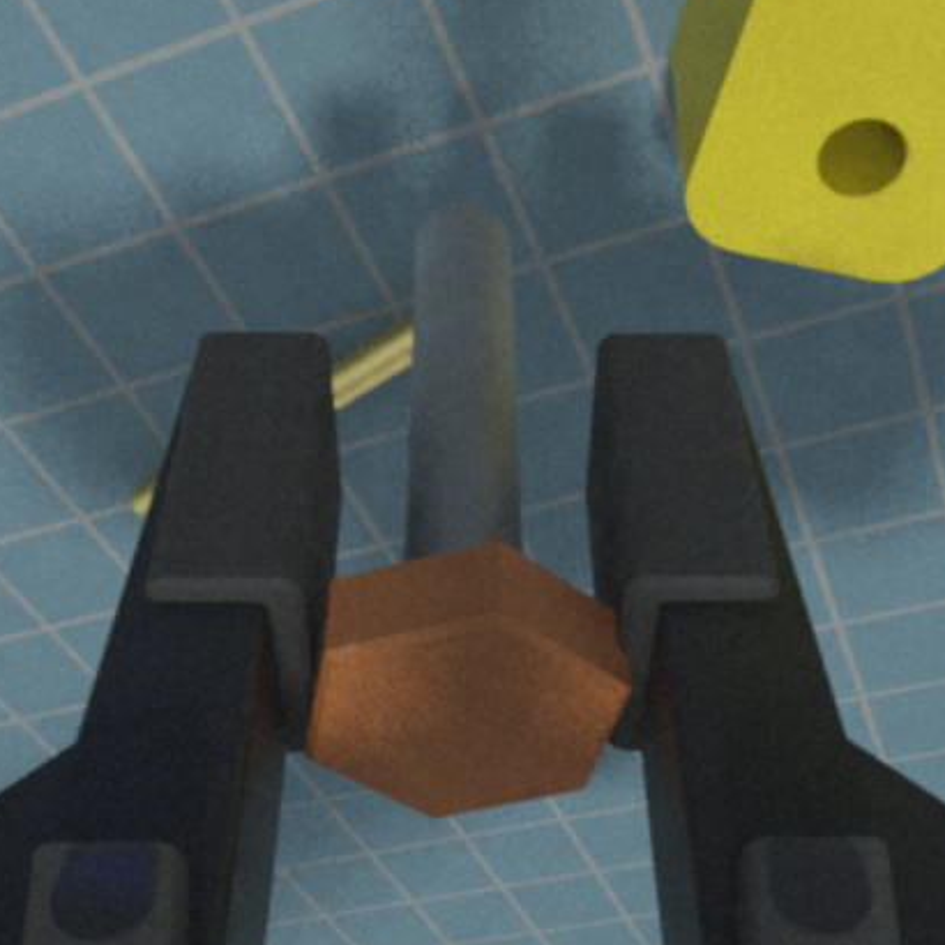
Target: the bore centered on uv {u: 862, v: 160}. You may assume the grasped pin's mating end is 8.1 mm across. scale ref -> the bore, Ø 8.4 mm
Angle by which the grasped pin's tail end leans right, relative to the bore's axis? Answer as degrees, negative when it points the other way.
3
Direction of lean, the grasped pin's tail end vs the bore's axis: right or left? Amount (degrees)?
Right, 3°
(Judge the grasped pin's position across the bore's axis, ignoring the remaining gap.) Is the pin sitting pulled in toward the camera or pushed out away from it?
Pulled in toward the camera, 7 mm.
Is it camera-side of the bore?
Yes.
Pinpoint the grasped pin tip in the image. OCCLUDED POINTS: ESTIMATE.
[463, 243]
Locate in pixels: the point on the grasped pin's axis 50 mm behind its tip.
[463, 710]
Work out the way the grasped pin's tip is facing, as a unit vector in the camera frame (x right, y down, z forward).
[-0.02, -0.71, 0.70]
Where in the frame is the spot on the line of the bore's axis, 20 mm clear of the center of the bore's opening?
[896, 288]
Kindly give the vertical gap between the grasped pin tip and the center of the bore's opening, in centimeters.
1.7 cm
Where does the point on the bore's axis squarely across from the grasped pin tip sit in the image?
[890, 264]
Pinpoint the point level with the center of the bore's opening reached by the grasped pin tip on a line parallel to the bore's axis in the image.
[473, 140]
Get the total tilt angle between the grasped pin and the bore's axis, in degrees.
3°
